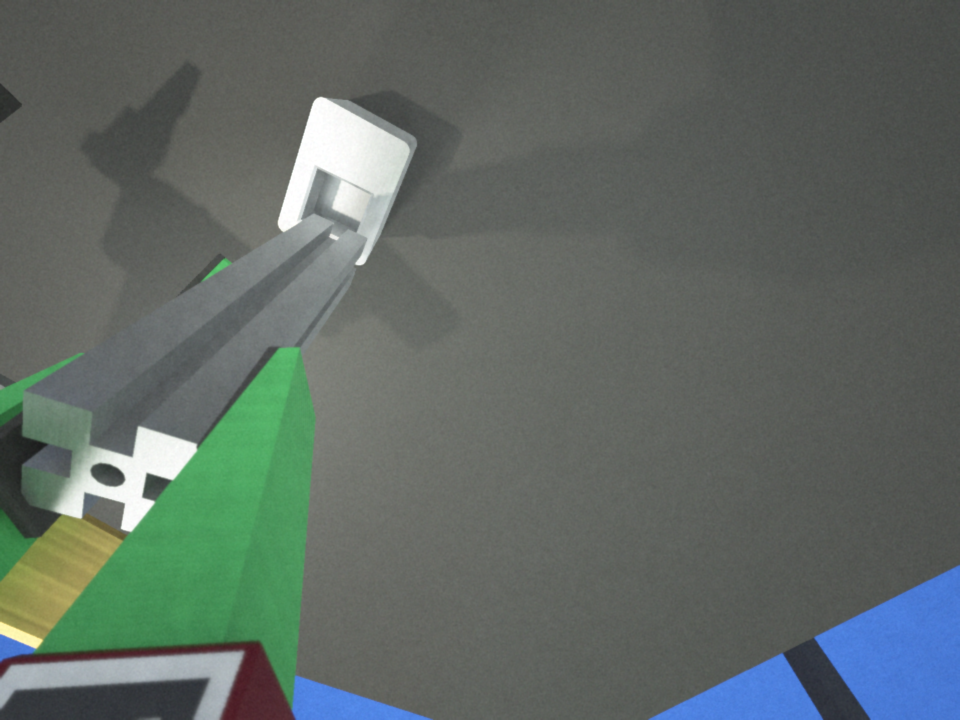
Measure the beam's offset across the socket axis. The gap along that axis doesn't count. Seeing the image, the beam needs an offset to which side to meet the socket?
The left

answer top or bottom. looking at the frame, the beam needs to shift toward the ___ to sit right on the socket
top

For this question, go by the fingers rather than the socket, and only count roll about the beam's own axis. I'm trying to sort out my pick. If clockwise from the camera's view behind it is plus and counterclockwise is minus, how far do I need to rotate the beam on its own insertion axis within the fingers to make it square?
-26°

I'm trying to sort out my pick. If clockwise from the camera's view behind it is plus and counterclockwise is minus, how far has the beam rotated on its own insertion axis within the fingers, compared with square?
26°

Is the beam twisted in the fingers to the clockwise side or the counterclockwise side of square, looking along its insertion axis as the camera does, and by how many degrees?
the clockwise side, 26 degrees
